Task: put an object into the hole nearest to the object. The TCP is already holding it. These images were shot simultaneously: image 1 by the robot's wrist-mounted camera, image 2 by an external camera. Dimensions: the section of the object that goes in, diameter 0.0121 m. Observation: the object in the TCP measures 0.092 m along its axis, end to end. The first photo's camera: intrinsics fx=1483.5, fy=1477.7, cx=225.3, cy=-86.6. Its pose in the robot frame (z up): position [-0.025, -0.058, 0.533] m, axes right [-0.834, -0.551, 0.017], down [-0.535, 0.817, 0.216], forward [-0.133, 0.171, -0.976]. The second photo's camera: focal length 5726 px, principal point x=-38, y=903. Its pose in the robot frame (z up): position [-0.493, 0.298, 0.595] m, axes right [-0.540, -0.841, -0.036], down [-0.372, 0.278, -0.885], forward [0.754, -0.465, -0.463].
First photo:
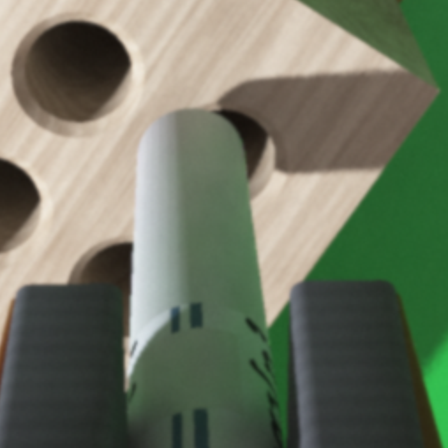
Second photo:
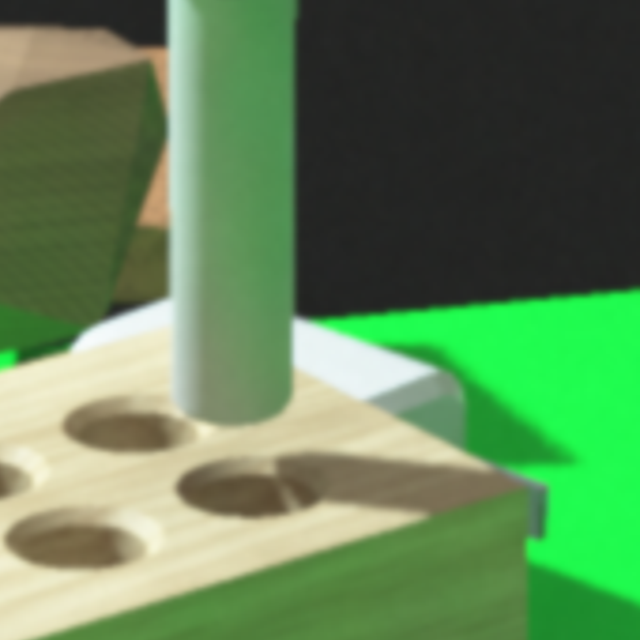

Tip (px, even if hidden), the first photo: x=190, y=154
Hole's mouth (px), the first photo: x=222, y=164
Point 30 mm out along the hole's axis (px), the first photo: x=226, y=278
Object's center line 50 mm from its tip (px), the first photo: x=202, y=398
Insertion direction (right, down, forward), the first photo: [-0.02, -0.22, 0.98]
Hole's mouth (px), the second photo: x=253, y=486
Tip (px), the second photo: x=232, y=404
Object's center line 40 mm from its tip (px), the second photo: x=231, y=24
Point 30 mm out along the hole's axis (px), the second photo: x=249, y=202
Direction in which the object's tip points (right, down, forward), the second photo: [0.02, 0.87, 0.49]
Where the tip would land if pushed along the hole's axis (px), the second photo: x=233, y=467
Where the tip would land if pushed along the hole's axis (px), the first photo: x=191, y=132
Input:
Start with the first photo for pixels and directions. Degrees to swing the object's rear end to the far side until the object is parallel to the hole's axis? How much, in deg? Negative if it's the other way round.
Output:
-1
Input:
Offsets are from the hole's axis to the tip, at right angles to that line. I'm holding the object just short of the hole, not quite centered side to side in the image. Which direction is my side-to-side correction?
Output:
Rightward.
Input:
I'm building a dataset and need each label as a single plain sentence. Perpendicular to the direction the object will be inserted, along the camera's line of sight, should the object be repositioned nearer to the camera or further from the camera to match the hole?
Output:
It should be repositioned further from the camera.
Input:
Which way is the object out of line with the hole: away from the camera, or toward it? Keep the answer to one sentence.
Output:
It is out of line toward the camera.
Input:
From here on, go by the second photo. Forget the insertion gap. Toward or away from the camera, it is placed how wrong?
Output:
Too far away from the camera
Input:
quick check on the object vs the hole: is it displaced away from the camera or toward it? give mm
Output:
away from the camera, 5.1 mm
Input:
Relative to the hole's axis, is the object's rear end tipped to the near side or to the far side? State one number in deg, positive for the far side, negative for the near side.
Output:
-2
